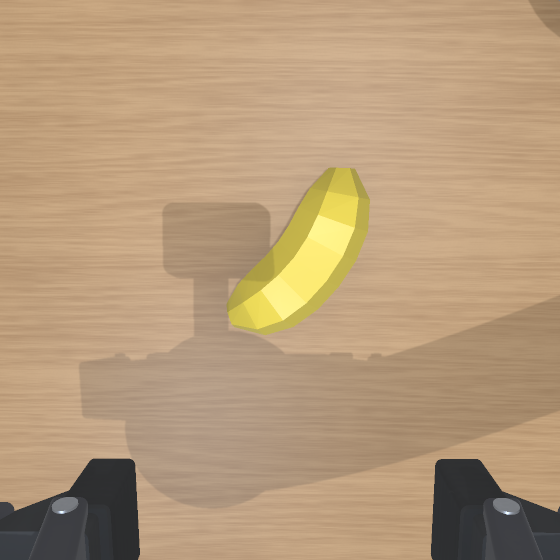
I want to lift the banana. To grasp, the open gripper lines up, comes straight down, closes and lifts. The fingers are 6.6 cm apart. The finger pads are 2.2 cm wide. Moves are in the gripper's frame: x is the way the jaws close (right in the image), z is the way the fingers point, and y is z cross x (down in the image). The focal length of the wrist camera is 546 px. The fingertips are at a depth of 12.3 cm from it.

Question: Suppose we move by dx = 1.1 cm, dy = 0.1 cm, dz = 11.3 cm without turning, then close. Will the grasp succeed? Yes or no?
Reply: No

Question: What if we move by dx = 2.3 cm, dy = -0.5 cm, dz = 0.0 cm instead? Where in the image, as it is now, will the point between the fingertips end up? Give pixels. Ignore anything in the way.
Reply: (389, 488)

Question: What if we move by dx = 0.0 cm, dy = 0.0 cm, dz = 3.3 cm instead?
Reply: (284, 439)
